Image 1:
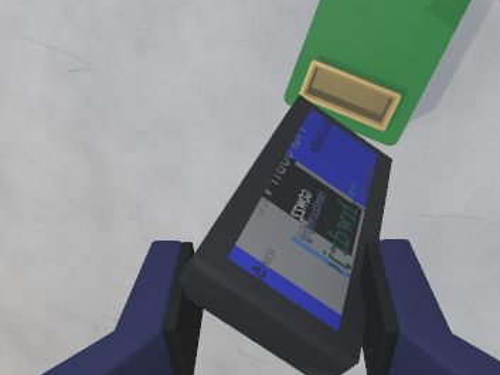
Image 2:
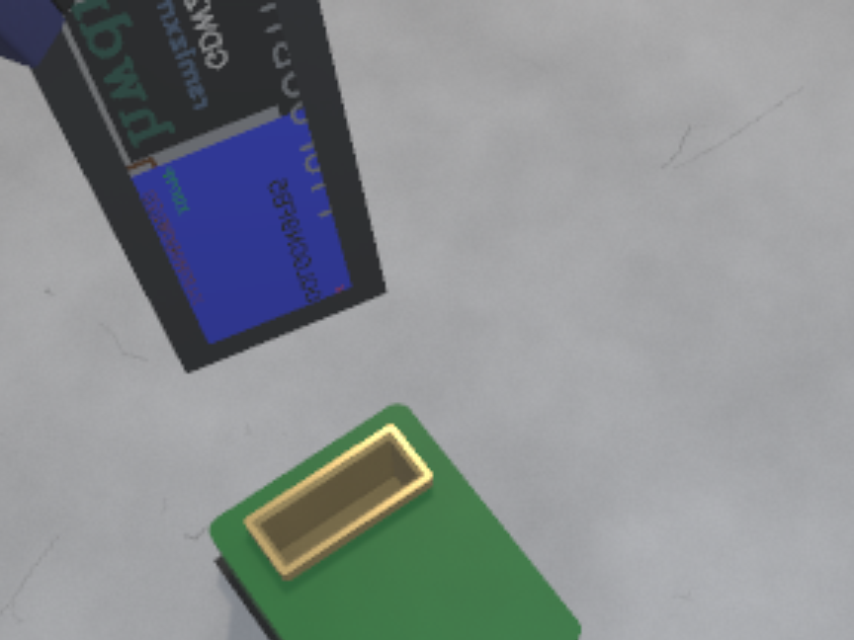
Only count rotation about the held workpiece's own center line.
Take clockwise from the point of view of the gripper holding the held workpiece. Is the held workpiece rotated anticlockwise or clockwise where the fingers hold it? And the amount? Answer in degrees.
Clockwise, 32 deg

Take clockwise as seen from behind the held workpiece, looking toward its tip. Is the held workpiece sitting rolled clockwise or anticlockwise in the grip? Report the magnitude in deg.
Clockwise, 32 deg
